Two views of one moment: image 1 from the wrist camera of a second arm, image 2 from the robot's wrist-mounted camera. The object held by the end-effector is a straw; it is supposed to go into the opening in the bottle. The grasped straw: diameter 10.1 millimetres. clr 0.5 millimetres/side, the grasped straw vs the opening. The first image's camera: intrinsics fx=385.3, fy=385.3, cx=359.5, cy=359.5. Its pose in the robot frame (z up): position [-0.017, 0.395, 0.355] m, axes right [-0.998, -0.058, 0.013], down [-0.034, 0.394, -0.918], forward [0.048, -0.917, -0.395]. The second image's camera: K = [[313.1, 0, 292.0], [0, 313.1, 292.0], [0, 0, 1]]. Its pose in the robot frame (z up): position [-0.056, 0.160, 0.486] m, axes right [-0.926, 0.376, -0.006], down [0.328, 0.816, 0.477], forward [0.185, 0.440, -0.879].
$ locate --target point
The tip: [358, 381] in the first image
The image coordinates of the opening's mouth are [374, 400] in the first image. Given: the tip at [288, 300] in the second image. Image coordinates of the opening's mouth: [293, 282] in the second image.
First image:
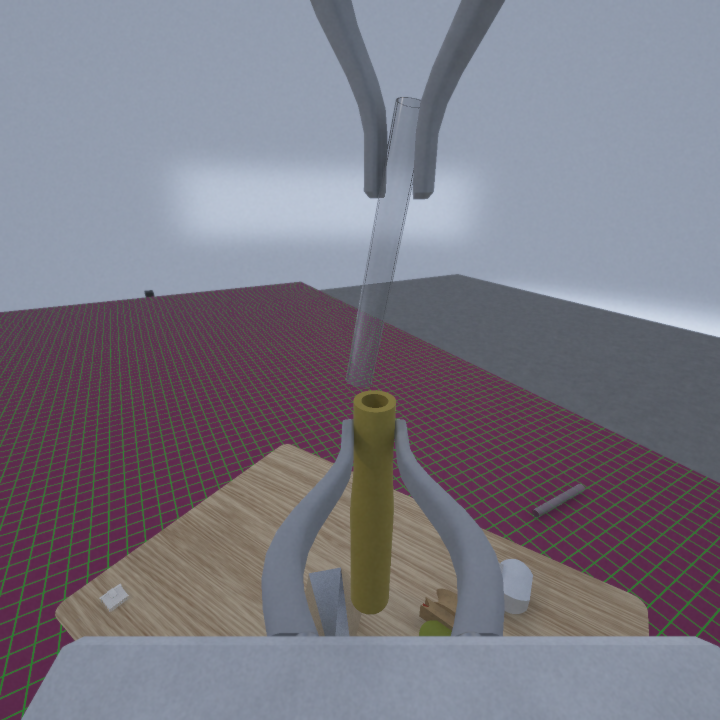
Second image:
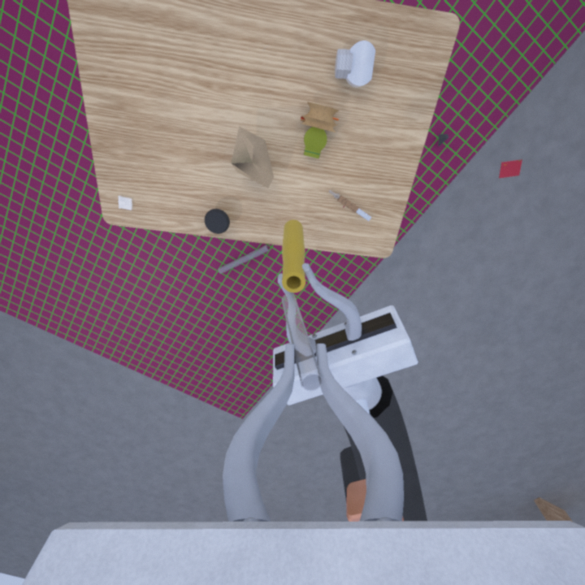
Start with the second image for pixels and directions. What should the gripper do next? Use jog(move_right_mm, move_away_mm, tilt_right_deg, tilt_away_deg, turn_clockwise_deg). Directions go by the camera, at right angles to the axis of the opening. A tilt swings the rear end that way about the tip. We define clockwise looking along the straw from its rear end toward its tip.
jog(3.5, -7.9, -7, 8, 0)
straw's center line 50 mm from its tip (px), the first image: [384, 247]
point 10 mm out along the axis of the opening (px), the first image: [375, 379]
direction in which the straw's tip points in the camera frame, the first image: [-0.17, 0.92, 0.36]
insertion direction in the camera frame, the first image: [-0.01, 0.91, 0.42]
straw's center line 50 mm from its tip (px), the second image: [298, 334]
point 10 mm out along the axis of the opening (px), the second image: [293, 289]
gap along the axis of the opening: 12 mm
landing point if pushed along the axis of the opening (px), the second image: [288, 291]
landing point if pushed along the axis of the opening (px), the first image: [358, 407]

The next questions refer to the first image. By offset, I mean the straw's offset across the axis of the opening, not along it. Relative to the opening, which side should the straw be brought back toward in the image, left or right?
Right
